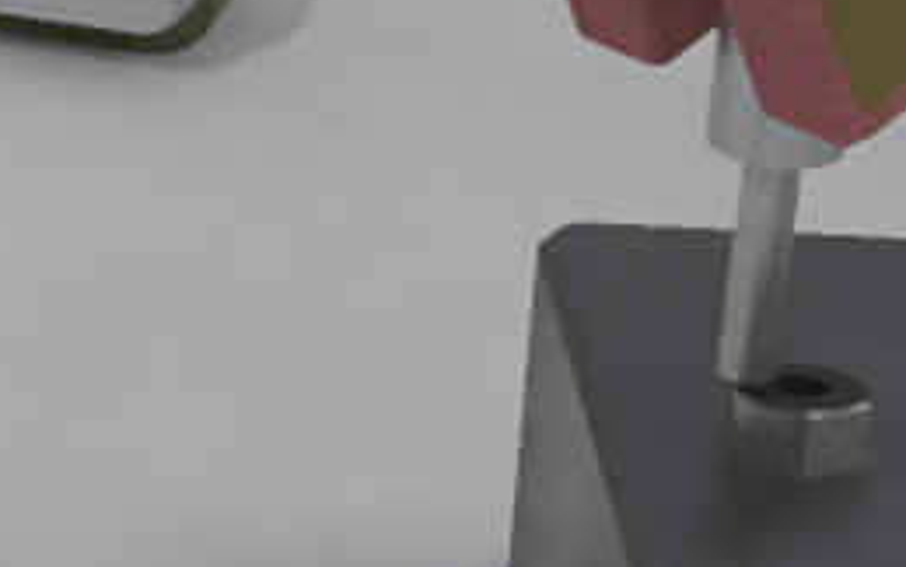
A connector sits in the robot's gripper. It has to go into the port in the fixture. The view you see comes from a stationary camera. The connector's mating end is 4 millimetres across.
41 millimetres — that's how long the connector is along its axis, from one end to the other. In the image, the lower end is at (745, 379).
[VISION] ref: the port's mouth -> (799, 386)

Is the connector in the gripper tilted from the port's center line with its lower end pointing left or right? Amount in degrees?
Left, 1.1 deg

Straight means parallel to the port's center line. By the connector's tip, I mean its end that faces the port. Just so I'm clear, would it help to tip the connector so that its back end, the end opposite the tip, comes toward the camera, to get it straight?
No

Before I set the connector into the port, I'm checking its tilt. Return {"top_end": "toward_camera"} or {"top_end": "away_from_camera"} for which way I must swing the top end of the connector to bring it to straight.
{"top_end": "away_from_camera"}
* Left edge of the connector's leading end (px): (725, 377)
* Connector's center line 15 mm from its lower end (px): (770, 181)
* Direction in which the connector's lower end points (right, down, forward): [-0.06, 0.90, 0.43]

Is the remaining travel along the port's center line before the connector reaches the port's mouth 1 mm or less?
Yes
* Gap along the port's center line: 0.3 mm
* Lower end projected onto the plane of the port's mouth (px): (745, 383)
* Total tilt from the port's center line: 5.8 deg
